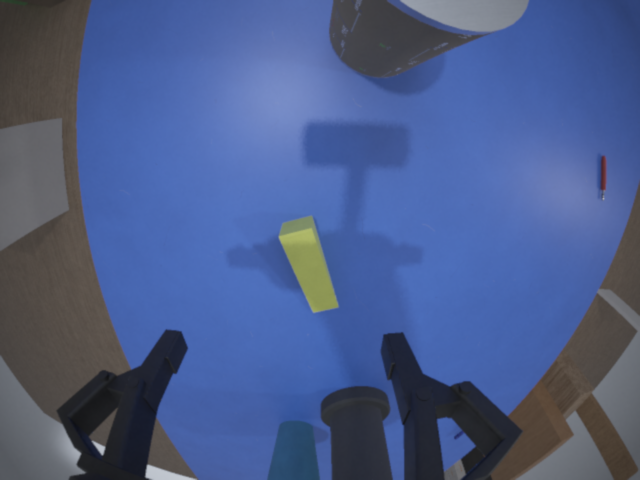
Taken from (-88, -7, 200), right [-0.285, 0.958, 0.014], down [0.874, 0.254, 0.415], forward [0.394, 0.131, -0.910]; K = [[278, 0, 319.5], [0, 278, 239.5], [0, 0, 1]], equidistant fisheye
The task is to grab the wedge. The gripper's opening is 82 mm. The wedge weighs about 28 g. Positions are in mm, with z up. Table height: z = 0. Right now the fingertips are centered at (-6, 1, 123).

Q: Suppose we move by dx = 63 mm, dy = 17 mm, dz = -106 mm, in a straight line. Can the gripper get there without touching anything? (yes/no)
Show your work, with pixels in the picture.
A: Path of the gripper's tip: (278, 345) to (296, 308)
Height above the table: 123 mm to 17 mm
Nothing is in the way.
Answer: yes

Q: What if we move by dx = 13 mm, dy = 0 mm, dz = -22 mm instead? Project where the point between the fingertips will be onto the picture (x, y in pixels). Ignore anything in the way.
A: (278, 330)
